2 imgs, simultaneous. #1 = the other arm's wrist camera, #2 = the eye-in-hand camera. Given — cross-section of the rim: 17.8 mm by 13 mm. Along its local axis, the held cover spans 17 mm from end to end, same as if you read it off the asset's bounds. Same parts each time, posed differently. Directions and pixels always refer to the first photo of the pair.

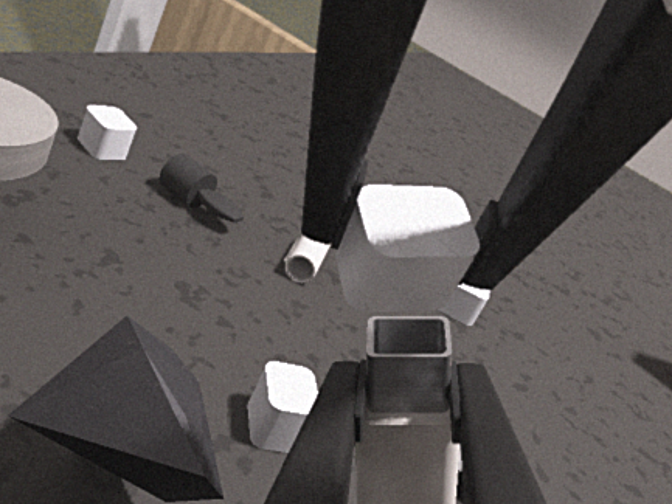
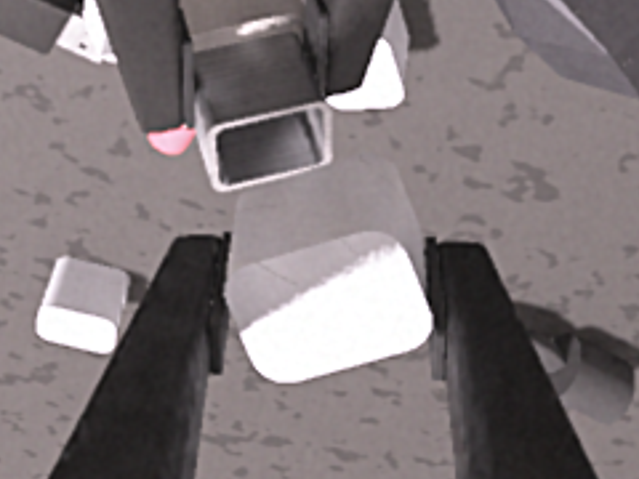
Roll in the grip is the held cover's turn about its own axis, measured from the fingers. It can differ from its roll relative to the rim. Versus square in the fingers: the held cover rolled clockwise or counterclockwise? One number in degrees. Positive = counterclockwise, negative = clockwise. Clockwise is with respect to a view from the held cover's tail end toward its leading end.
20.7

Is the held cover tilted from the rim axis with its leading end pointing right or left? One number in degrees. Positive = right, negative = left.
-17.2

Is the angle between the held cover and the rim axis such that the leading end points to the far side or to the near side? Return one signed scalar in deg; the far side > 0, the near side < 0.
15.0

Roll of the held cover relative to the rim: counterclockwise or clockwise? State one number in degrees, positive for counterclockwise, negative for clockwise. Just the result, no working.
16.5
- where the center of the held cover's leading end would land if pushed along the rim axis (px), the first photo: (391, 334)
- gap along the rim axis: 15.3 mm

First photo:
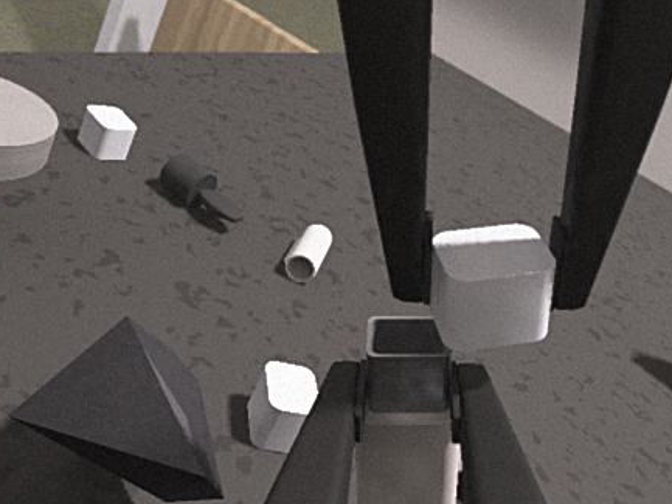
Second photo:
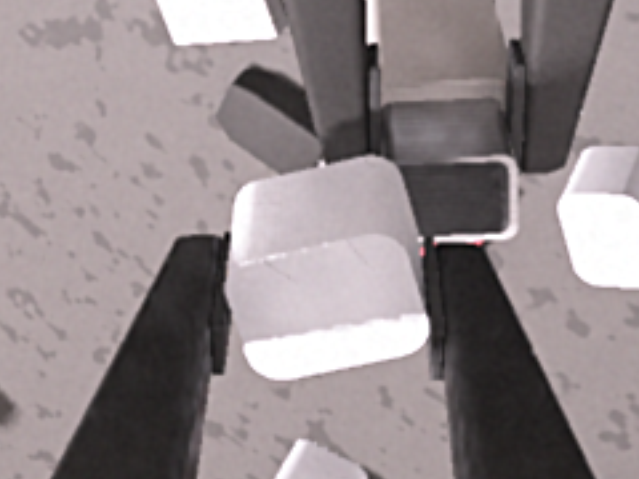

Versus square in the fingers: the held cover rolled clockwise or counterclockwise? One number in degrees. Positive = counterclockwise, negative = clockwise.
16.2

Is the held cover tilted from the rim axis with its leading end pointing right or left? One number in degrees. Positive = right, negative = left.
0.0

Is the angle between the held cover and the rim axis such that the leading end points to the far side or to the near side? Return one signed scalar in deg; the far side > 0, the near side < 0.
0.0

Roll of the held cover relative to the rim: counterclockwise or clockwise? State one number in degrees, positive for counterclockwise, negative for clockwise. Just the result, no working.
12.0
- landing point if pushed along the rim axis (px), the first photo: (486, 336)
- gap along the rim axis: 4.4 mm

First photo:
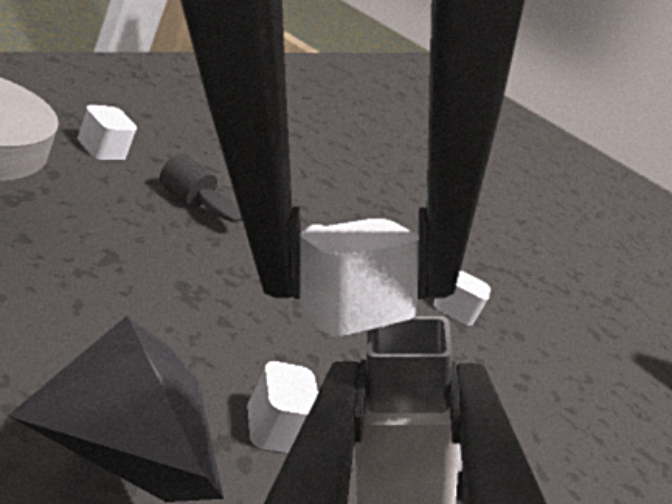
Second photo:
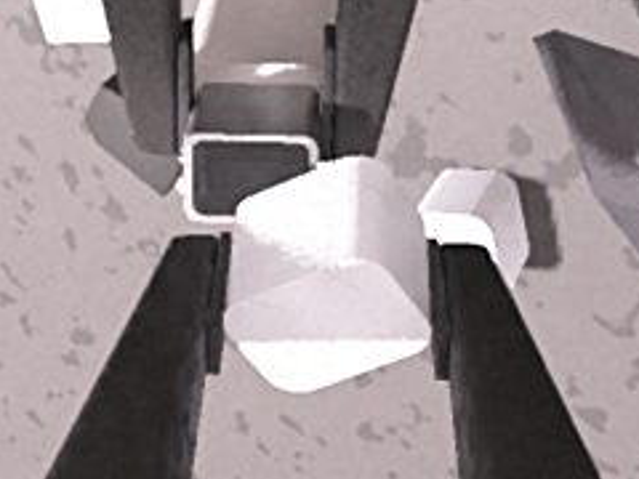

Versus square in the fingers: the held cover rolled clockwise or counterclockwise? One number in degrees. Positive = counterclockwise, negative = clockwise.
32.0

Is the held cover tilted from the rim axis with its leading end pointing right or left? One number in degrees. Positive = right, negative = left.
-1.5

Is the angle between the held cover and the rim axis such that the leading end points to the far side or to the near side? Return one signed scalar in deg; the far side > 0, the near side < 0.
-13.9

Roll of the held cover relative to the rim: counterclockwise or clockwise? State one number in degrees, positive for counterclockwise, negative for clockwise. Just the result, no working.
31.8
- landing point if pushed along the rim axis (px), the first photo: (358, 323)
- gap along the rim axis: 3.0 mm

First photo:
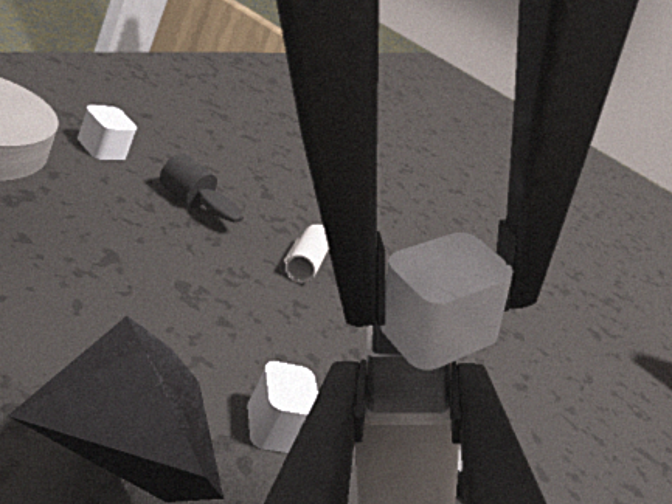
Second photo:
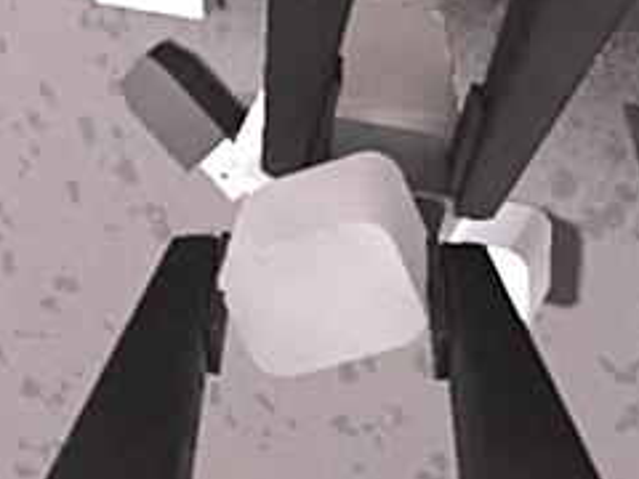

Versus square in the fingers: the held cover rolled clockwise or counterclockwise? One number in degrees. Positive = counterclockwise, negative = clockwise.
23.4

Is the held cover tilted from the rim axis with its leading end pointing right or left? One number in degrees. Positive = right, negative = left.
-5.9

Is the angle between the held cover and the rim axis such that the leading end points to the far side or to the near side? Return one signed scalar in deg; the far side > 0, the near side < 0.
2.2

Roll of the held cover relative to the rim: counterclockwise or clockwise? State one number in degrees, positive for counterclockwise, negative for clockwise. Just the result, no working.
33.9
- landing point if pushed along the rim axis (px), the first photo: (438, 336)
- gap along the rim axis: 1.7 mm

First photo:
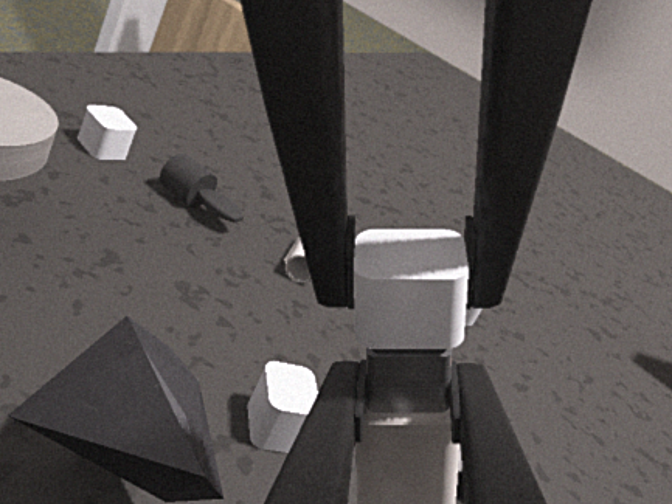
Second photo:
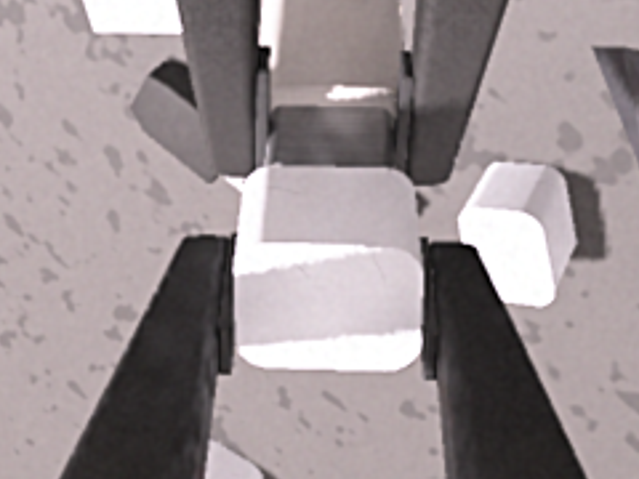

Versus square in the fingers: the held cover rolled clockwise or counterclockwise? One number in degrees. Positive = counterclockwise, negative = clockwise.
0.0

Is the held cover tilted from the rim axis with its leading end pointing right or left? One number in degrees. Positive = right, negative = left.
0.0

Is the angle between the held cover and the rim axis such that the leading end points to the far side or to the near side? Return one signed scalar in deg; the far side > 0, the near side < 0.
0.0

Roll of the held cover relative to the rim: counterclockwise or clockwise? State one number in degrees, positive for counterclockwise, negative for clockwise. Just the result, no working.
0.0
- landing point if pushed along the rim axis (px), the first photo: (408, 335)
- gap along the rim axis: 3.7 mm
